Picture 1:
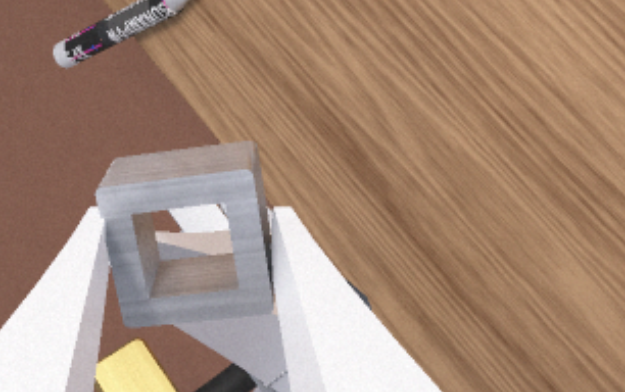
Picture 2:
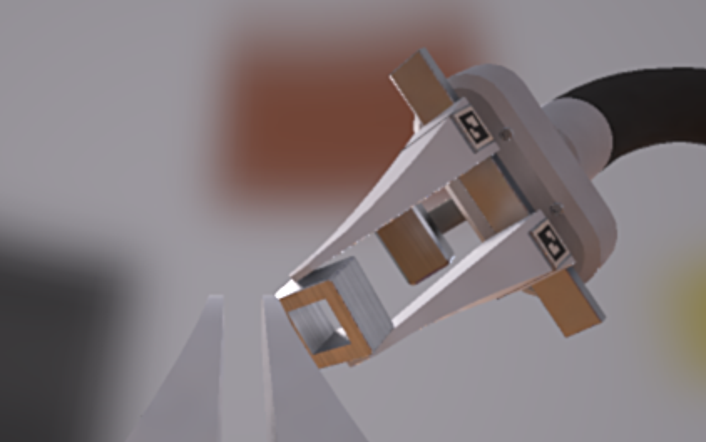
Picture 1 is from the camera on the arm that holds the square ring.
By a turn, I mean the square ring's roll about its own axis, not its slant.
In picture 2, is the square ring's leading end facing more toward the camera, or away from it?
toward
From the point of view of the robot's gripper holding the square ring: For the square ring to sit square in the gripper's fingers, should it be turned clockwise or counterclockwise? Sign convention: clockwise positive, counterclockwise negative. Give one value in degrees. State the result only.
10.0
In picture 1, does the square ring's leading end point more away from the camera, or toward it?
away
